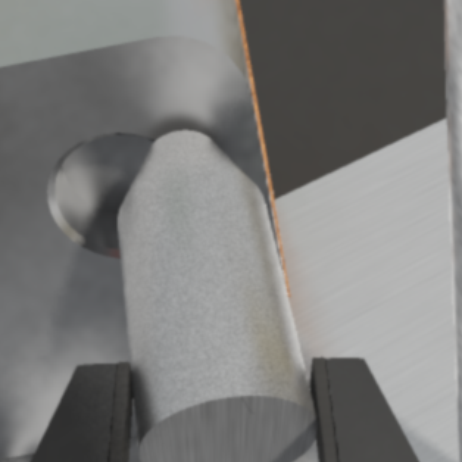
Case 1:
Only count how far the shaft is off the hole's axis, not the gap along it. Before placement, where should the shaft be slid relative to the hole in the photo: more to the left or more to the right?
It should be slid more to the left.
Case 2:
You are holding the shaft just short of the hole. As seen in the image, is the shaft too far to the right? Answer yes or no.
Yes
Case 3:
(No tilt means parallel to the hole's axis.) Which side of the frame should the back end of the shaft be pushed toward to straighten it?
Left
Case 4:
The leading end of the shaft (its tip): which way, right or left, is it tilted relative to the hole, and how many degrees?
Left, 6°
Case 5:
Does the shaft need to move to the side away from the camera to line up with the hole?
Yes
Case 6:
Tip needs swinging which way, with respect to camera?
Away from the camera.
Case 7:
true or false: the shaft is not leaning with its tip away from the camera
true
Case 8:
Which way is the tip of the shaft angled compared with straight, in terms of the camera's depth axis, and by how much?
Toward the camera, 10°
